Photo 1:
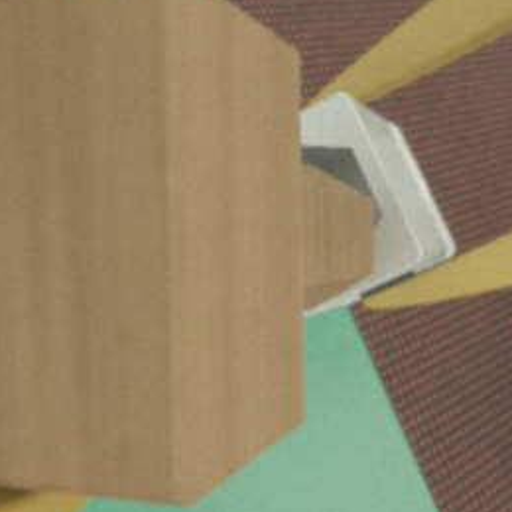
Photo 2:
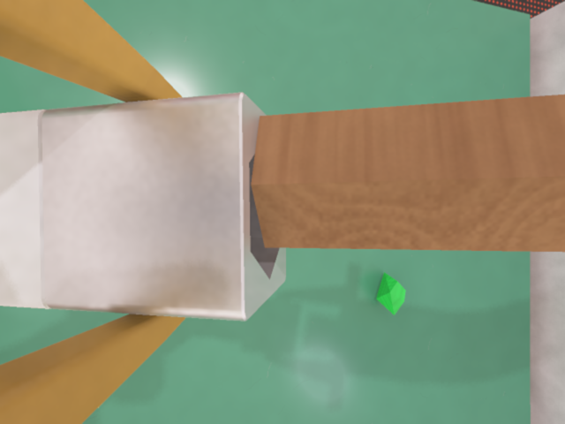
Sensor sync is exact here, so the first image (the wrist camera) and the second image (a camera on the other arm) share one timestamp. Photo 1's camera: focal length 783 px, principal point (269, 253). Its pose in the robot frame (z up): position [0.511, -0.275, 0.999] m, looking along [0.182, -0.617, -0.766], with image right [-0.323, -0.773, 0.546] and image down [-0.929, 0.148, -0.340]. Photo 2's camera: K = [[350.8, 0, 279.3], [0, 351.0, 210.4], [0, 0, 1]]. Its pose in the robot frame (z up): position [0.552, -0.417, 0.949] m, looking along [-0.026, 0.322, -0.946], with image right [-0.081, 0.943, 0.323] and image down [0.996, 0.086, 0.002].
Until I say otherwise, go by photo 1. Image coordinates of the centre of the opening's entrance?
(310, 210)
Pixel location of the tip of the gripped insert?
(312, 237)
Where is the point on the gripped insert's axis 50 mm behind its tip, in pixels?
(225, 238)
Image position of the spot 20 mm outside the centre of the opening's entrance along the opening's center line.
(281, 207)
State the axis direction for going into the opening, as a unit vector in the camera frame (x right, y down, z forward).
[0.34, -0.02, 0.94]
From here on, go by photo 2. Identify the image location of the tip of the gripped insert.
(271, 181)
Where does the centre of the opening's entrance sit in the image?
(268, 206)
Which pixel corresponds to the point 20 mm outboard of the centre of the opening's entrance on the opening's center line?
(357, 205)
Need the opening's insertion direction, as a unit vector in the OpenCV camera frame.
[-0.98, 0.01, 0.22]
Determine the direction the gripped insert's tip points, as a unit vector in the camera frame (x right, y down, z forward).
[-0.98, 0.01, 0.22]
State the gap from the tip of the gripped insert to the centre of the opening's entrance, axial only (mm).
0.1 mm
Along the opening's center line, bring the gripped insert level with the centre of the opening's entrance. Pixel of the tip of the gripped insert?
(270, 181)
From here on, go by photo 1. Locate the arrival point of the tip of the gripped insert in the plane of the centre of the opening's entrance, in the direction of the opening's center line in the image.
(313, 237)
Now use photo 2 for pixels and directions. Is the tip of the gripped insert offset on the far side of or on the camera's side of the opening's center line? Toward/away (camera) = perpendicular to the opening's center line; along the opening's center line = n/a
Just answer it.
Far side
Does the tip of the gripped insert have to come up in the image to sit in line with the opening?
No
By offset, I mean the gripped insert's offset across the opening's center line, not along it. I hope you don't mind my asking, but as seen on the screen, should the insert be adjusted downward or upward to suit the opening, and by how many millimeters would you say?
Downward, 5.8 mm
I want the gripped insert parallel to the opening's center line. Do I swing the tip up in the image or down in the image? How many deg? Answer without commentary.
0 degrees
